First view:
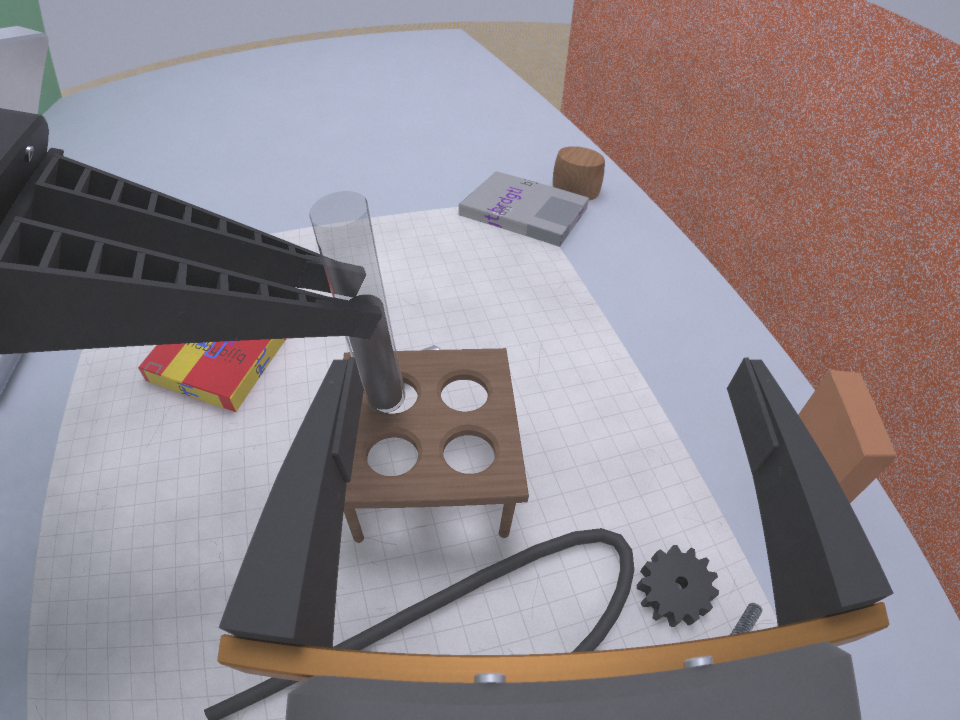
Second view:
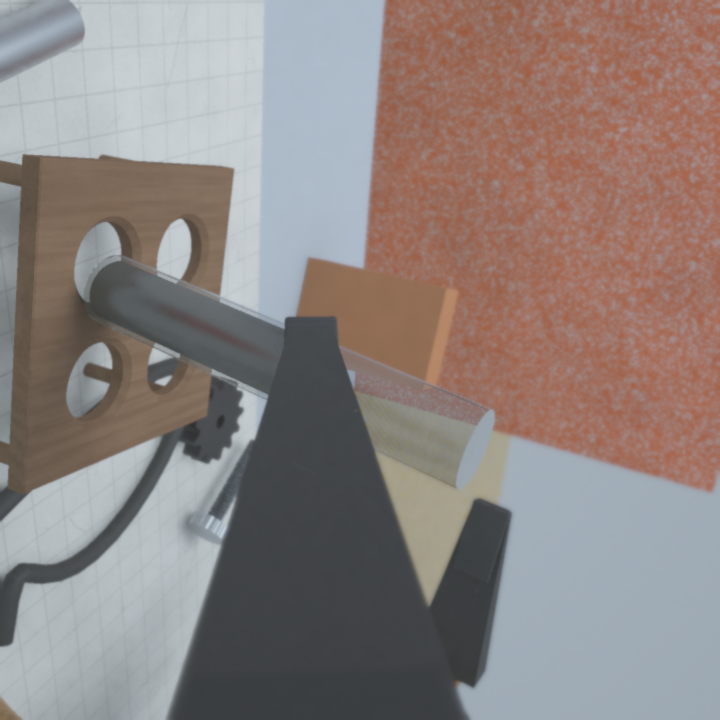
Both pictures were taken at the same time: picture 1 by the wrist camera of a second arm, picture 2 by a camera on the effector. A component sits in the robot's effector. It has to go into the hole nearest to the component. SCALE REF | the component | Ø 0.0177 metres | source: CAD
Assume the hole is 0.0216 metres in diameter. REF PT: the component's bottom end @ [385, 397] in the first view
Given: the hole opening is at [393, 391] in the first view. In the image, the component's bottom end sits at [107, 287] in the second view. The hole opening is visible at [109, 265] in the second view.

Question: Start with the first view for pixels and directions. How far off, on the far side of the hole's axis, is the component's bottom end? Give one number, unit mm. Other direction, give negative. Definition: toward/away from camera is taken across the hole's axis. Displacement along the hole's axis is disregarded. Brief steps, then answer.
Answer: The first view: tip at [385, 397], hole at [393, 391]
The second view: tip at [107, 287], hole at [109, 265]
Let g be the gap along the axis, d the offset away from the first view's camera, and s the offset to the right in the first view
s ≈ -3.7 mm
In the first view it looks -1.9 mm out along the axis: 0.64 g + 0.76 d + 0.01 s = -1.9
In the second view it looks 0.8 mm out along the axis: 0.78 g - 0.23 d + 0.58 s = 0.8
Solving: g = 2.4 mm, d = -4.5 mm
Answer: -4.5

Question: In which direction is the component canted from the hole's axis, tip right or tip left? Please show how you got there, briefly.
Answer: Tip at [385, 397]
50 mm back along its center line: [365, 322]
If it were straight, that would be at [374, 310]
The difference has a component of 10.1 px left
At about 2.72 px/mm, that's 10.1 / 2.72 = 3.7 mm
Its back end leans asin(3.7 / 50) = 4° that way, so its tip points right
Answer: Right

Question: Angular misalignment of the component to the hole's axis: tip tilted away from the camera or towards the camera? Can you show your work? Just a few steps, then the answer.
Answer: Tip at [385, 397]
50 mm back along its center line: [365, 322]
If it were straight, that would be at [374, 310]
The difference has a component of 9.2 px towards the camera
At about 1.82 px/mm, that's 9.2 / 1.82 = 5.1 mm
Its back end leans asin(5.1 / 50) = 6° that way, so its tip points away from the camera
Answer: Away
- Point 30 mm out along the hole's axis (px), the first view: [388, 344]
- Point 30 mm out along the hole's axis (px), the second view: [208, 290]
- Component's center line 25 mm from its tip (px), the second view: [184, 321]
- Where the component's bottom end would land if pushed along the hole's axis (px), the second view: [100, 285]
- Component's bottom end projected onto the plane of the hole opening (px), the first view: [386, 400]
